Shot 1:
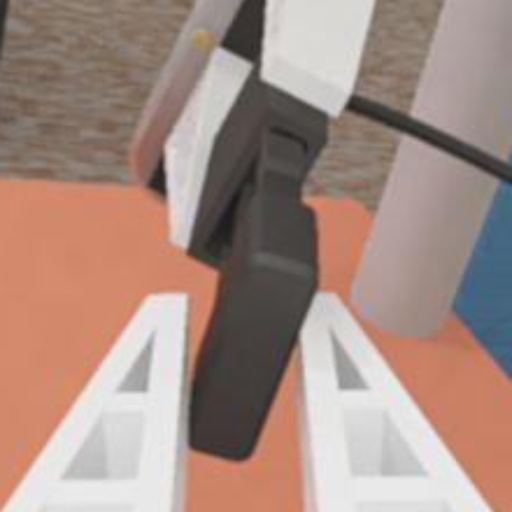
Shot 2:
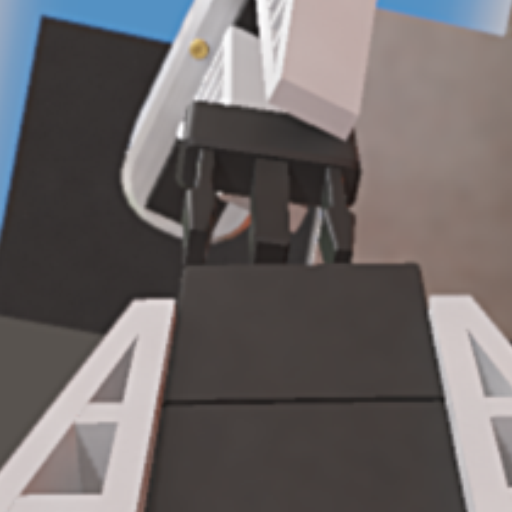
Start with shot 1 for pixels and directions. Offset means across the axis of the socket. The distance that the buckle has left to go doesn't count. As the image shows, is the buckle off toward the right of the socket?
Yes
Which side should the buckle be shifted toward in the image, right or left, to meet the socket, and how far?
Left, 1 mm
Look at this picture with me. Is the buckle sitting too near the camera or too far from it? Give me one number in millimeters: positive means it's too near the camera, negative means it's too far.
+4 mm
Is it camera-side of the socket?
Yes.
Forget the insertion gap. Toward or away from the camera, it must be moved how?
Away from the camera
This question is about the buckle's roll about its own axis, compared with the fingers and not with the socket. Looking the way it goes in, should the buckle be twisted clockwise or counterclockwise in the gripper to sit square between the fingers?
It should be twisted counterclockwise in the gripper.
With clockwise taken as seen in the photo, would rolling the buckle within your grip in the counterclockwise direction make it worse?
No
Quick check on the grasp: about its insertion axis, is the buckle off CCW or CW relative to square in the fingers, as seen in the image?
CW
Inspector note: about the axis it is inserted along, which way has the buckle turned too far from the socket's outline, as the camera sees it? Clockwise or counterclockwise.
counterclockwise
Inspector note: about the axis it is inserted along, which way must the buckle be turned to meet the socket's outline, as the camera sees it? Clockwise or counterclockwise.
clockwise
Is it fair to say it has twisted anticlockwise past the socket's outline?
Yes
